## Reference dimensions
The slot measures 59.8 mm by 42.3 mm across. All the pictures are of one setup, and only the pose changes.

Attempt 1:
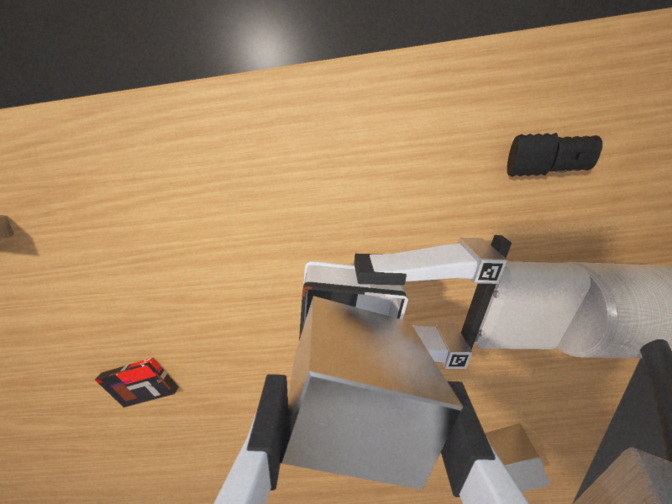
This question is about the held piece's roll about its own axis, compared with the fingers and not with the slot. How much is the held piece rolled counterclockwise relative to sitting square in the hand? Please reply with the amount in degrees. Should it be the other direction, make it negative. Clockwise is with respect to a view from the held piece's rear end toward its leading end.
-15

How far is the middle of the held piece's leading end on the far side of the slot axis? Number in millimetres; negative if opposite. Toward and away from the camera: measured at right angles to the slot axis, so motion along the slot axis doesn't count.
0
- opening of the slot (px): (351, 321)
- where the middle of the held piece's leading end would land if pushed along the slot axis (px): (350, 321)

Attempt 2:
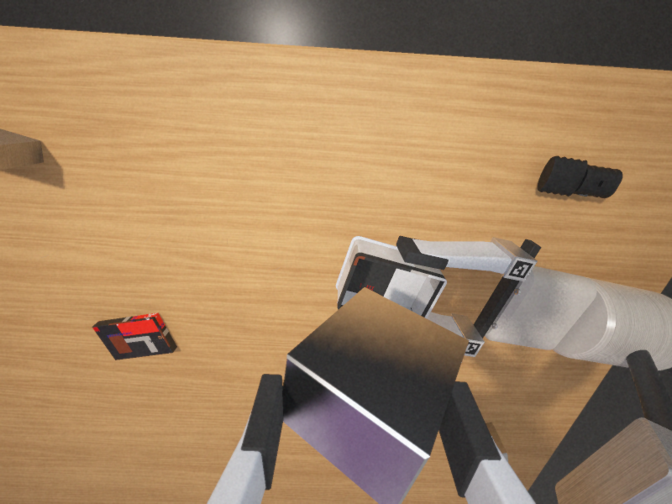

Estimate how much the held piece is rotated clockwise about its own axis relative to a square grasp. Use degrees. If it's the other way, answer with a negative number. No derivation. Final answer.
9

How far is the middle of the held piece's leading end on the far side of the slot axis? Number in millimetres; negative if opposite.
-1
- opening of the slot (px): (390, 295)
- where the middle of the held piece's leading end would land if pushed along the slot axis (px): (390, 294)

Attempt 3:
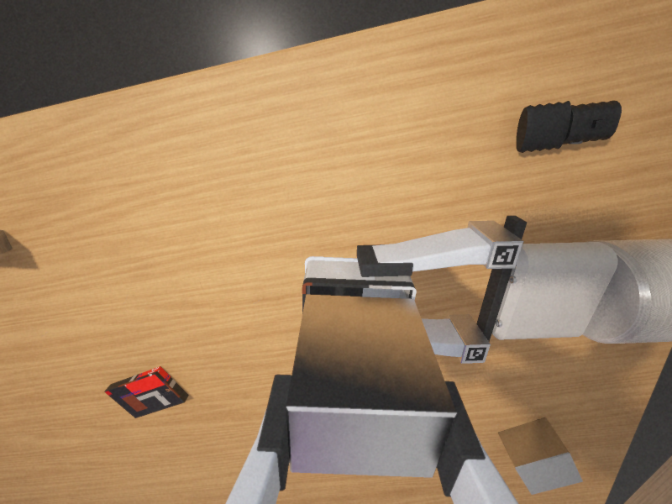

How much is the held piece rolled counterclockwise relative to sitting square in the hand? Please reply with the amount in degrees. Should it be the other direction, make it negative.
0

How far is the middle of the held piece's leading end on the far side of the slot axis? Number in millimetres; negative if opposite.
0
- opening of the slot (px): (356, 317)
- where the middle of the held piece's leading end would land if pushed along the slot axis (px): (356, 317)

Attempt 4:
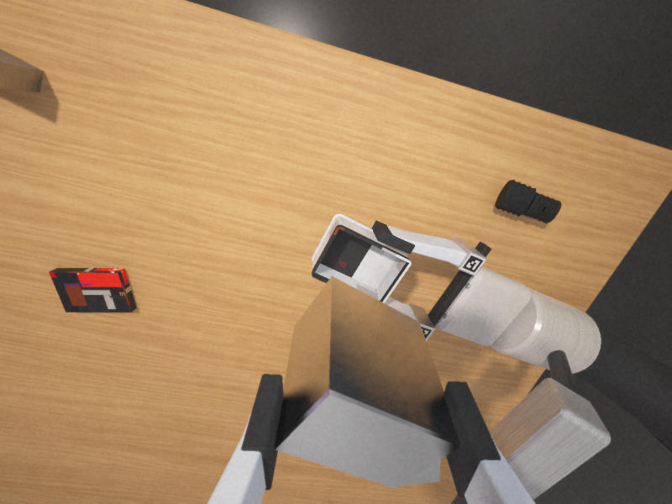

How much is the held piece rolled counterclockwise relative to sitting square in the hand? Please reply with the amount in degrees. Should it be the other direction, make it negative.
-30

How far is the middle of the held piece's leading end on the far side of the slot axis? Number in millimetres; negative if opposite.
1
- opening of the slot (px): (361, 269)
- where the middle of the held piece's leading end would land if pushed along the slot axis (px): (349, 272)

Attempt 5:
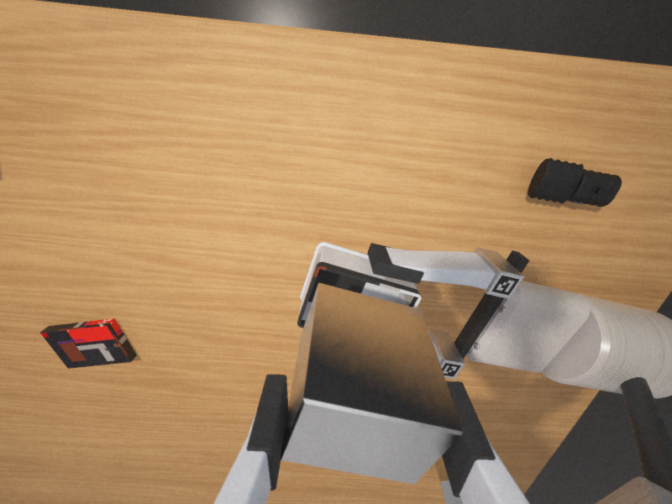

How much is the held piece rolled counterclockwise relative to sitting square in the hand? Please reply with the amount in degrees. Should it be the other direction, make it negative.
-15

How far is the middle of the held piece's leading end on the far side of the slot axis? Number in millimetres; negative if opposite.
0
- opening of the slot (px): (357, 311)
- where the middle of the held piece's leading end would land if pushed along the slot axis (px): (357, 311)

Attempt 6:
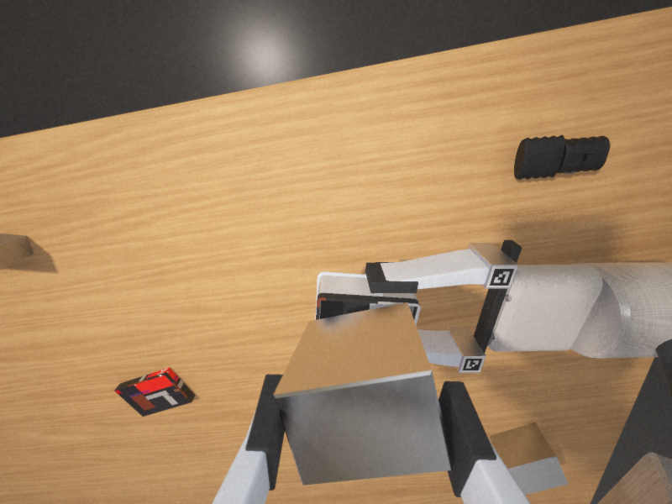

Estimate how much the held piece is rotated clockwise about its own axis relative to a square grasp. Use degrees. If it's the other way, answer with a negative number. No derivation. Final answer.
-17

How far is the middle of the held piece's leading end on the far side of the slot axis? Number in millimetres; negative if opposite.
-5
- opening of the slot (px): (365, 329)
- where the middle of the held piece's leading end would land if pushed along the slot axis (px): (363, 324)
